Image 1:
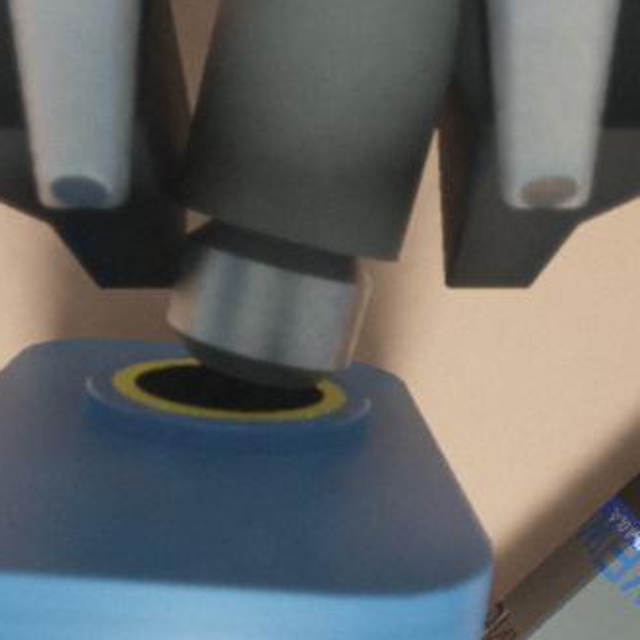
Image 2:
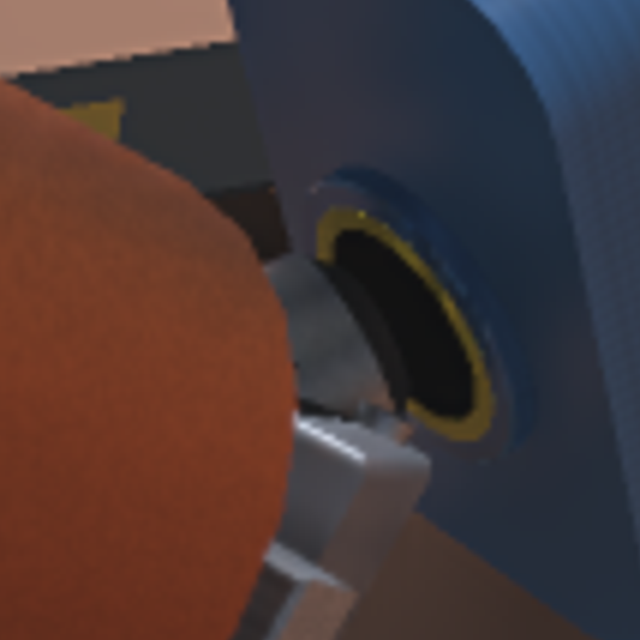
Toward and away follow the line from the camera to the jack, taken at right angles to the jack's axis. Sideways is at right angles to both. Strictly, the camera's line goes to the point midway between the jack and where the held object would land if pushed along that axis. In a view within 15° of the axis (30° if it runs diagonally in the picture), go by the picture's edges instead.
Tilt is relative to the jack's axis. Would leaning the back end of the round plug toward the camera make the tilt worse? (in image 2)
No
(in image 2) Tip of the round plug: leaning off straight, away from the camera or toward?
Toward
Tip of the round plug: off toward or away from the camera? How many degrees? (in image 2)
Toward, 7°
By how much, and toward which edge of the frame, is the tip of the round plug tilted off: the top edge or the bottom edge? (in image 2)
6° toward the bottom edge
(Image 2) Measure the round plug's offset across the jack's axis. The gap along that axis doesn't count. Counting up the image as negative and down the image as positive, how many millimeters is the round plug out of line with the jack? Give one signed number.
-0.9 mm
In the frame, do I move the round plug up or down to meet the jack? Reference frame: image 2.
down
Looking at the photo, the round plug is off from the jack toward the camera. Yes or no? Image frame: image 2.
No
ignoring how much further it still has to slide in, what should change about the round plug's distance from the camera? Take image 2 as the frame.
make it closer
